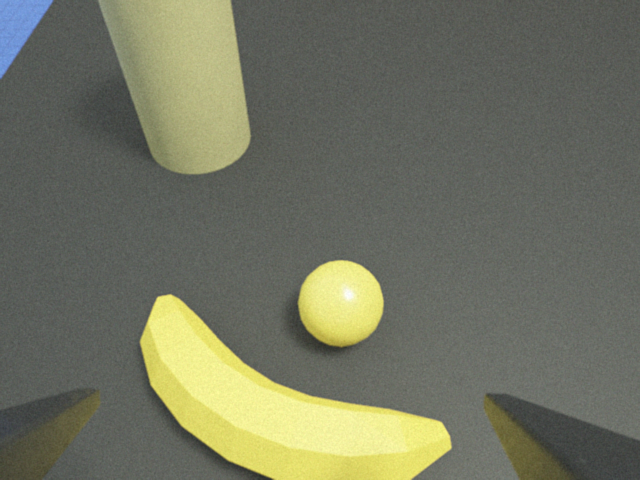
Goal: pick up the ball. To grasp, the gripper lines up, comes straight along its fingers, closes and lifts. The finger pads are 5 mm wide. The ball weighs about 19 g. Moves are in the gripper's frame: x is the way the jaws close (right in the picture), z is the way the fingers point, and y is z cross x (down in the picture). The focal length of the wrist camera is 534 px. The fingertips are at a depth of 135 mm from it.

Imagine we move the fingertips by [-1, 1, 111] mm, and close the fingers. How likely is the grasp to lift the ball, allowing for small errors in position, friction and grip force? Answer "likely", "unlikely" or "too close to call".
too close to call
